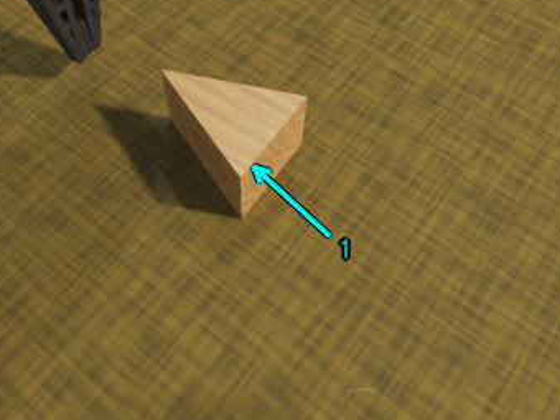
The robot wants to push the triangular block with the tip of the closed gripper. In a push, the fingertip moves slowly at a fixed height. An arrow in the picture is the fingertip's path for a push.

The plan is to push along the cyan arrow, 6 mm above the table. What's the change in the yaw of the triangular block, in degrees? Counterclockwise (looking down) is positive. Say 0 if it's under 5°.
0
